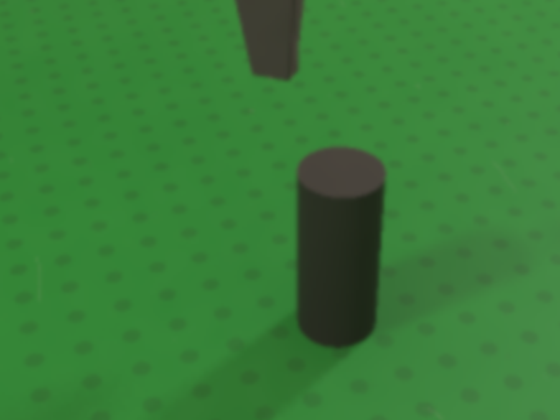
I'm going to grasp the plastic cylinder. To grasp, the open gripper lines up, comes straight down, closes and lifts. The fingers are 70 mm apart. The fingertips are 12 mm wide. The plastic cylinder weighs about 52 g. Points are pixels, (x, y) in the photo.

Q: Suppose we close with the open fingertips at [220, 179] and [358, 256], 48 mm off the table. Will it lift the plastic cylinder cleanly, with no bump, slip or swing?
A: No
